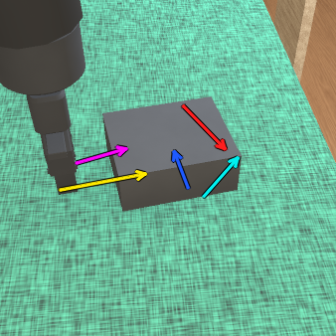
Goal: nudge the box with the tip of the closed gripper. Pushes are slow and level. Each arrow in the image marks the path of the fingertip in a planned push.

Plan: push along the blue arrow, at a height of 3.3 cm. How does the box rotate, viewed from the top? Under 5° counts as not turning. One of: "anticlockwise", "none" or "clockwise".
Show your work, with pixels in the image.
The push goes from (188, 187) to (174, 151).
In the image, it goes mostly up.
The center of mass is at (169, 151). Projected to the push's height, it's at (169, 141).
The push's line passes through the center of mass.
Pushing up, through the center of mass, slides it with almost no turn.
Answer: none
